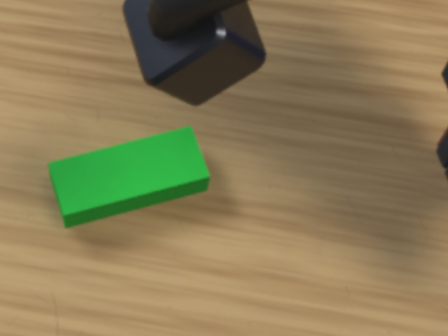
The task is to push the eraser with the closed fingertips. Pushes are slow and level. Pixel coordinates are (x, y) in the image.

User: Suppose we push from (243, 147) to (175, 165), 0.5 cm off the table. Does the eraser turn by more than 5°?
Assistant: No
